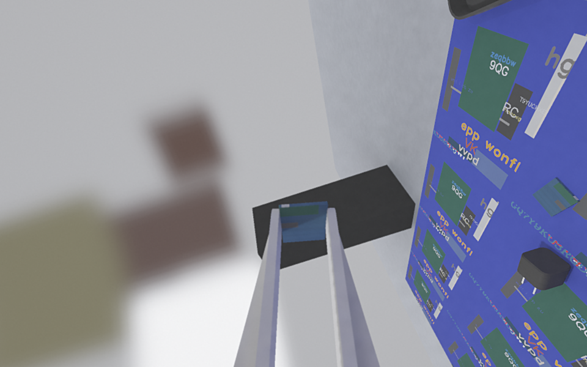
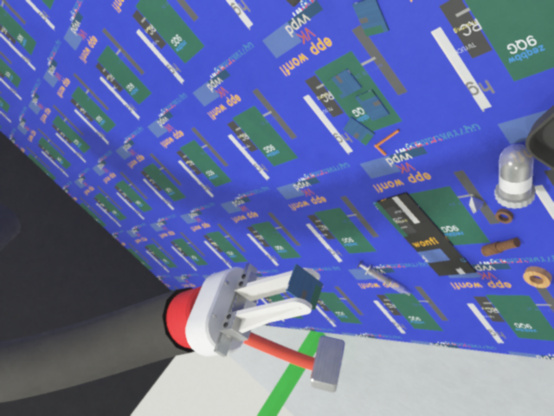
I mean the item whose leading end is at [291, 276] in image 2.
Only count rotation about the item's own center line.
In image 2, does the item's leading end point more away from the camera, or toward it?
toward
